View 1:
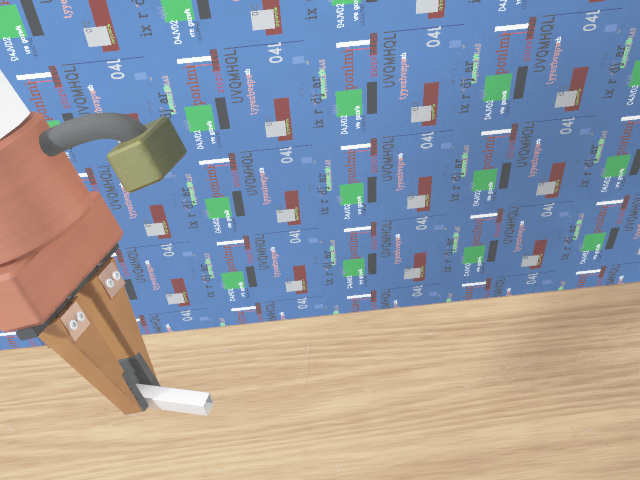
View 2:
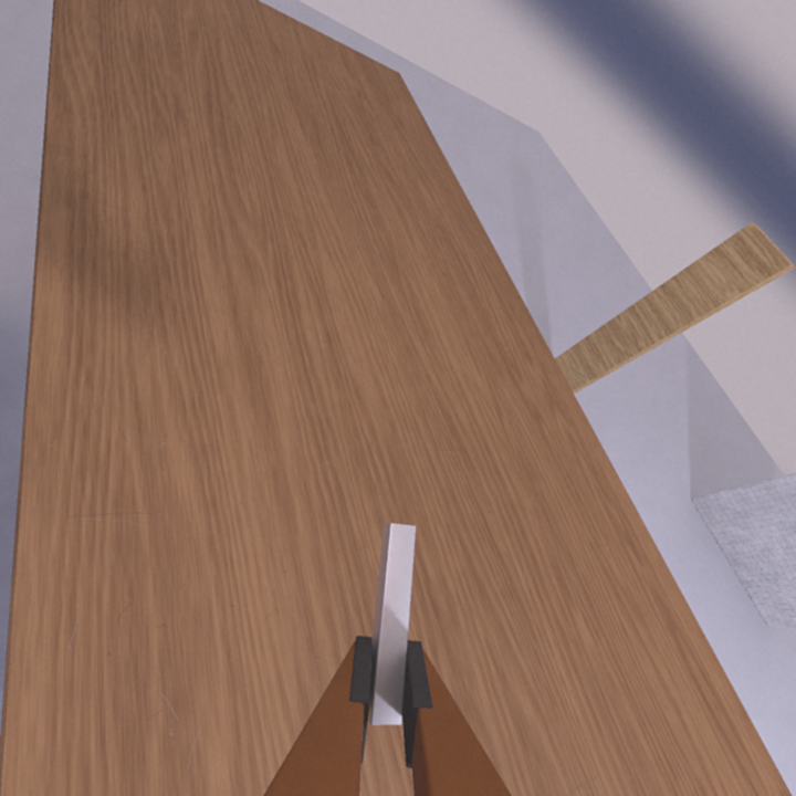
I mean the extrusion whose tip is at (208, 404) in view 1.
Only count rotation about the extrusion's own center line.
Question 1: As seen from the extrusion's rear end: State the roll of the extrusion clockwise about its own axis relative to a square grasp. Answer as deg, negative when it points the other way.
12
